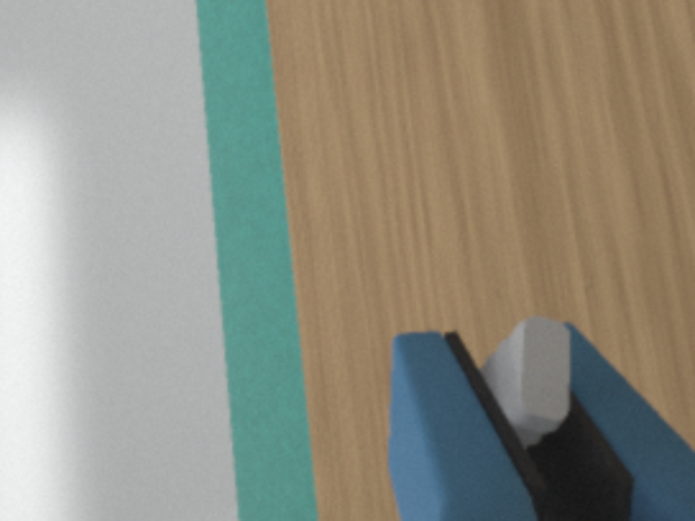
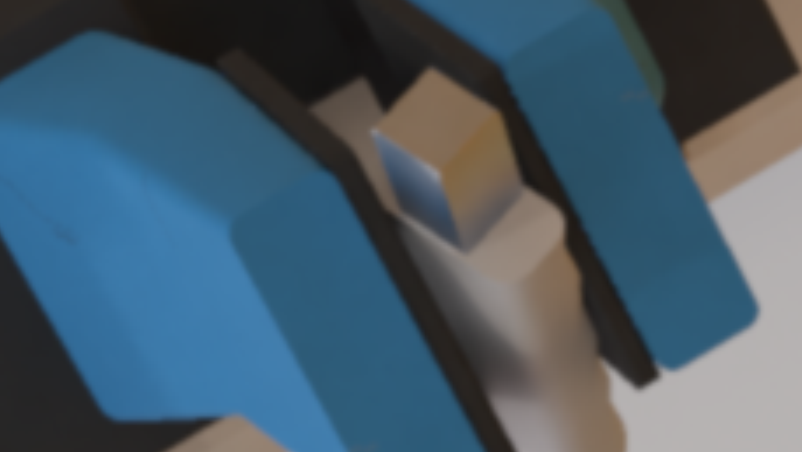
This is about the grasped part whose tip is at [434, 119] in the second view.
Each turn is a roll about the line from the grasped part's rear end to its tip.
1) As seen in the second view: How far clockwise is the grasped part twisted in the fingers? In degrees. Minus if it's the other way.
-18.8
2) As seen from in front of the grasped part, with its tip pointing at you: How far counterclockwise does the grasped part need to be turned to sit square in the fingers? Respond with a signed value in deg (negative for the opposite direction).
-18.8
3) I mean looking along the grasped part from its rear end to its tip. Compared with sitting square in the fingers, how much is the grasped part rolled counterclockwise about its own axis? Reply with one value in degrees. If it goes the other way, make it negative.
-18.8
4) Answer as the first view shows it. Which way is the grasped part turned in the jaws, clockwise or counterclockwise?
Clockwise
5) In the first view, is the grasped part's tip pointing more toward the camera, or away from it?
Away
